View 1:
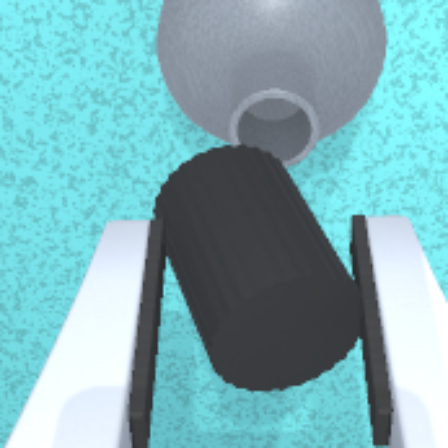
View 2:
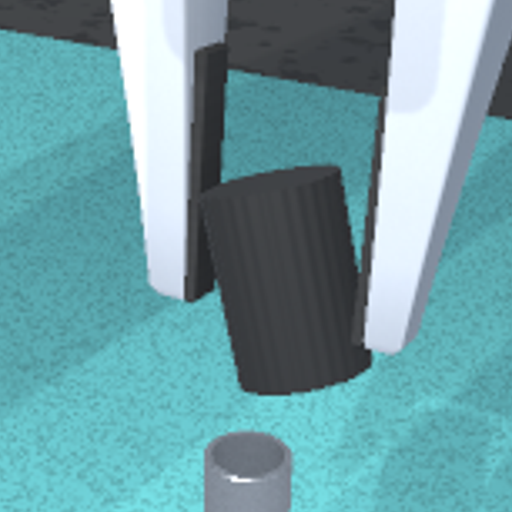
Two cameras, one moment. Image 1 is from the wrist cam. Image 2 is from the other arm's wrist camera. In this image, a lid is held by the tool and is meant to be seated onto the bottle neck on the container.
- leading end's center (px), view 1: (223, 202)
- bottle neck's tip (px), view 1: (274, 130)
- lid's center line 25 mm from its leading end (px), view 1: (281, 319)
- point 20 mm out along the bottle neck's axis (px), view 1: (276, 197)
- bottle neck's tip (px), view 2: (248, 454)
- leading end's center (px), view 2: (306, 373)
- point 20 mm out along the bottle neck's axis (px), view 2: (250, 341)
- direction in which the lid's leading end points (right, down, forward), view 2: [0.18, 0.89, 0.42]
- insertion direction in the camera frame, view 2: [-0.05, 0.76, 0.65]
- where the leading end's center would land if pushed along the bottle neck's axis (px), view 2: (301, 455)
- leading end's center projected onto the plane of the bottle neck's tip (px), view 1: (225, 153)

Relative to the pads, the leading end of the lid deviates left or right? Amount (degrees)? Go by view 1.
left, 18°

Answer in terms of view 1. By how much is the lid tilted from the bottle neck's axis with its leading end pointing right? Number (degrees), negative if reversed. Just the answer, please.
-18

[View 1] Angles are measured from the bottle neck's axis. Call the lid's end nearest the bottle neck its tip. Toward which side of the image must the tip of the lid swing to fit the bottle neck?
Right

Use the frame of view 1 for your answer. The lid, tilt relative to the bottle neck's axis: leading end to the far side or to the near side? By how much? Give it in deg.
near side, 8°

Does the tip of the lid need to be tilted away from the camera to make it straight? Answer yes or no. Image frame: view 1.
yes

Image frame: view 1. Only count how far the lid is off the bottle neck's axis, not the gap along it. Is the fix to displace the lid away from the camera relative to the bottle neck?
No

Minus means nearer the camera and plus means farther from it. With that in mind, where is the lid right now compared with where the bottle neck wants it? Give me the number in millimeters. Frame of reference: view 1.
+4.0 mm

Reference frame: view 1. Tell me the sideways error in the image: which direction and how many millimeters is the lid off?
Left, 7.3 mm
